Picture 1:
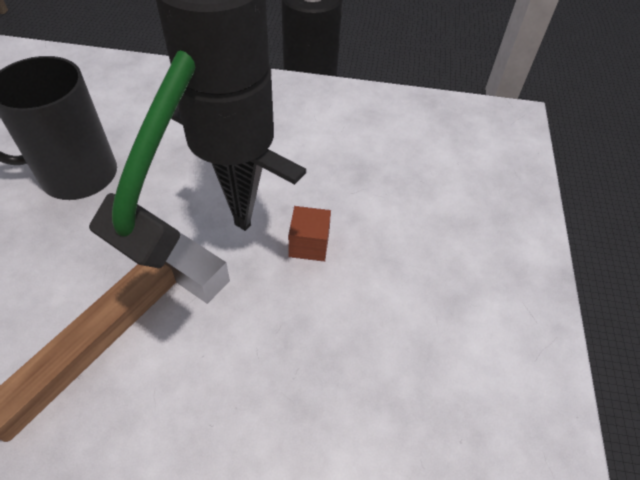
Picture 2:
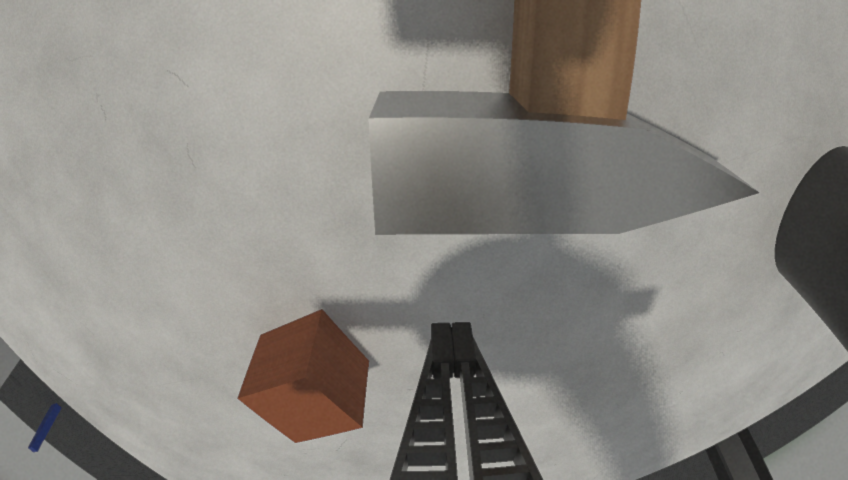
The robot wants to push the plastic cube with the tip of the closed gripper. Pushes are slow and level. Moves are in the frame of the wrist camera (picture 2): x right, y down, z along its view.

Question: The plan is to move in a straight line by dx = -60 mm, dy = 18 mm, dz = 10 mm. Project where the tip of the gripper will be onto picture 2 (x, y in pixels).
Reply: (294, 366)

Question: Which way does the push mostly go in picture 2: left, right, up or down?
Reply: left

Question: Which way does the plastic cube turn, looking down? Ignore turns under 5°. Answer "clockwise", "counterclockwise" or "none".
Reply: counterclockwise
